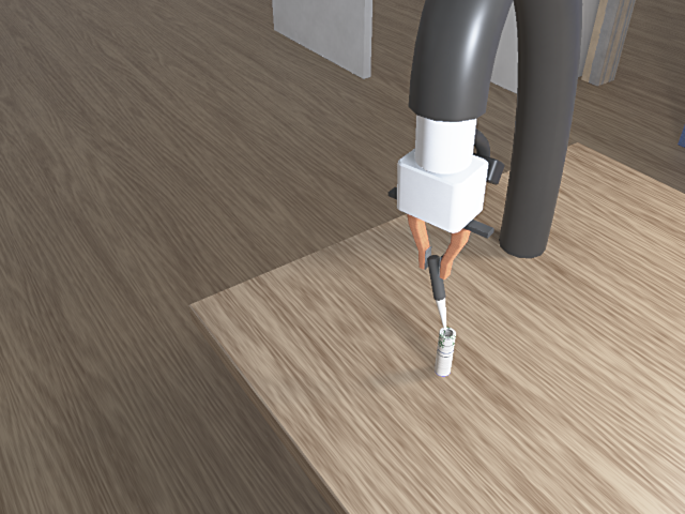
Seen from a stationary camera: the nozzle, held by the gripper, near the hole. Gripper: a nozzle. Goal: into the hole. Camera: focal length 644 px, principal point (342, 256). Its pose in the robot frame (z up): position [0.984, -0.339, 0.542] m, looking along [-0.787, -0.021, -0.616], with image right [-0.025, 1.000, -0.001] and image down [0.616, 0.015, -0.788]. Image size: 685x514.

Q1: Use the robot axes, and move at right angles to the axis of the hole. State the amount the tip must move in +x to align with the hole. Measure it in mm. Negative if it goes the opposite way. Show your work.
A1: Move right ≈ 2.9 mm, along [0.19, 0.98, 0.00]
Move away from the camera ≈ 6.9 mm, along [-0.98, 0.19, 0.00]
x: 2.9 × 0.19 + 6.9 × -0.98 = -6.2 mm
Answer: -6.2
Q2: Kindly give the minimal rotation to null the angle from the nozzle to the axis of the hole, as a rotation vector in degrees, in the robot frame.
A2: [-12, 17, 0]
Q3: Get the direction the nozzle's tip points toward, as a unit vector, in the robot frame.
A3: [0.28, 0.21, -0.94]
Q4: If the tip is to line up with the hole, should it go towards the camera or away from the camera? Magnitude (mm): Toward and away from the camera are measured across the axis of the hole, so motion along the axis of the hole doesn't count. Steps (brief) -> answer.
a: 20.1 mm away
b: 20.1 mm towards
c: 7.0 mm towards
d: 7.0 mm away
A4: Tip at (445, 329), hole at (447, 332)
Gap along the axis ≈ 10.6 mm
Pushed straight in, it lands at (444, 336)
Its miss has a component of 4.6 px towards the camera
Scale that way ≈ 0.66 px/mm
Offset = 4.6 / 0.66 = 7.0 mm
Answer: d
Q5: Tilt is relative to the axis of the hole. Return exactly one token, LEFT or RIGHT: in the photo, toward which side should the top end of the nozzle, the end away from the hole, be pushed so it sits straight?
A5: RIGHT
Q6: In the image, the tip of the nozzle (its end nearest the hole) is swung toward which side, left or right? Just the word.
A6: right
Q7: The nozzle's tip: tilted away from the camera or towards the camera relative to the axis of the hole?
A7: Towards
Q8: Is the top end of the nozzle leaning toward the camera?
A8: No
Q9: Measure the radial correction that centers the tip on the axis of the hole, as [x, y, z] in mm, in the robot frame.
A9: [-6.2, 4.1, 0.0]
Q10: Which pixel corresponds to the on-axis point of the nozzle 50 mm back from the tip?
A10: (438, 286)
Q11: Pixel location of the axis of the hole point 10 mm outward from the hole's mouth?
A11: (448, 325)
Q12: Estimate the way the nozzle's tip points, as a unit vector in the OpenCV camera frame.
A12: [0.20, 0.91, 0.35]
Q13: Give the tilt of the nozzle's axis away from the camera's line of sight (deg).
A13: 62 degrees
